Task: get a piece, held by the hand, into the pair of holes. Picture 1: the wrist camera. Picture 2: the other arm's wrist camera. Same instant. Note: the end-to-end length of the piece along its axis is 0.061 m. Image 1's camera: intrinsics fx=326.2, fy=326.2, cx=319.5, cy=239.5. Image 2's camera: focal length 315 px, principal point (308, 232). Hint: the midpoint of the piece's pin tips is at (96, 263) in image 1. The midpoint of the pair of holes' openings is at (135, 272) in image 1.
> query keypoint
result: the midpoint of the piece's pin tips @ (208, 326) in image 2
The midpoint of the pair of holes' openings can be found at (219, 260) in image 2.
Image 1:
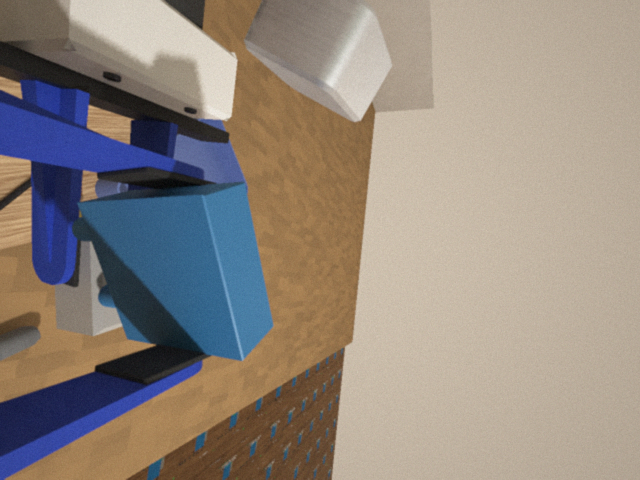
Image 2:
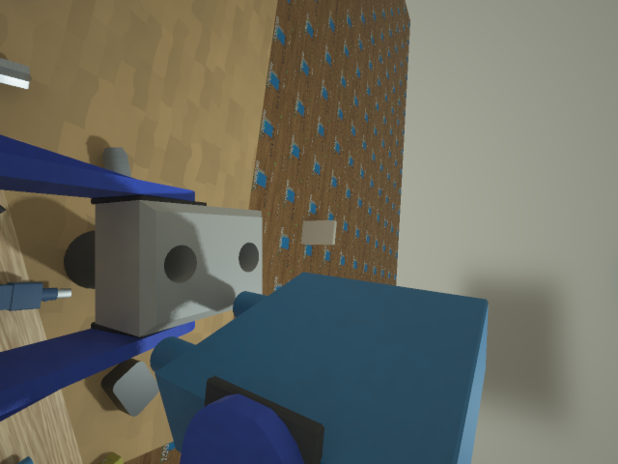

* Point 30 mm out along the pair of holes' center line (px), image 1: (197, 278)
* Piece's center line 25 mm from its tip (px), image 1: (148, 266)
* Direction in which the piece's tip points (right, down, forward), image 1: [-0.92, -0.01, 0.40]
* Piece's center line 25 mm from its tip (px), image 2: (285, 352)
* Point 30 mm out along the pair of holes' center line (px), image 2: (312, 266)
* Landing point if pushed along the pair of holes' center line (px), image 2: (202, 325)
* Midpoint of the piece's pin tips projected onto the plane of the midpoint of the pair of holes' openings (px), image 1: (92, 262)

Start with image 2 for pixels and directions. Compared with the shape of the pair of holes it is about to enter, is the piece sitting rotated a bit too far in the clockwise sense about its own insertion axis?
No

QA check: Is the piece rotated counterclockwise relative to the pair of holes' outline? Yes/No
Yes

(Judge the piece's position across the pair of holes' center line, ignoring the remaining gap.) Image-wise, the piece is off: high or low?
Low

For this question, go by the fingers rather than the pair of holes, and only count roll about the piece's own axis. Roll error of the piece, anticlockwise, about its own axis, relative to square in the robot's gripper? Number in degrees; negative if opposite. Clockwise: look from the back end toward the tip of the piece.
20

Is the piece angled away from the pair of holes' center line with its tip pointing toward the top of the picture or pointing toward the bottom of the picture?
Up

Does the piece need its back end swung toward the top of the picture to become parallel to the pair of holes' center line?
Yes

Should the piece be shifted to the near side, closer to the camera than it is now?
No

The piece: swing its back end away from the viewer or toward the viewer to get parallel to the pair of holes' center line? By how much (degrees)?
1° away

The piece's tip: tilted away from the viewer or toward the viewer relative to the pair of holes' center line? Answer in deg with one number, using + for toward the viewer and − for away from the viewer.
-1
